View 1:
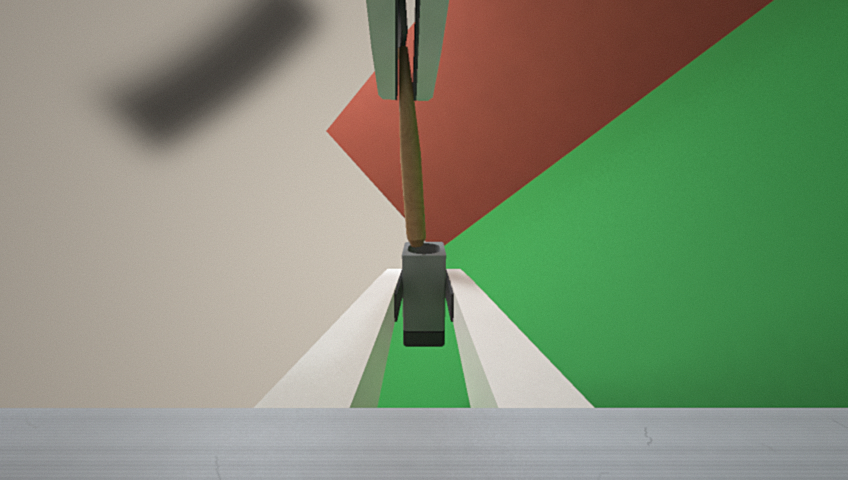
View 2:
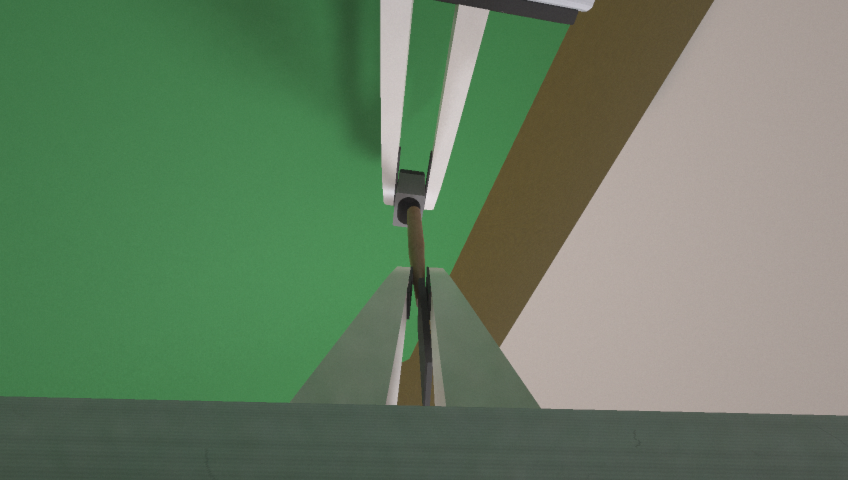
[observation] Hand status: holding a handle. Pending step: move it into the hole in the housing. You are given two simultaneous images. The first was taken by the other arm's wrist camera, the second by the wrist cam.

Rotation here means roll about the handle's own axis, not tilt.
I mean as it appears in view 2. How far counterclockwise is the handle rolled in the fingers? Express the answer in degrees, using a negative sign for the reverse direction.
0
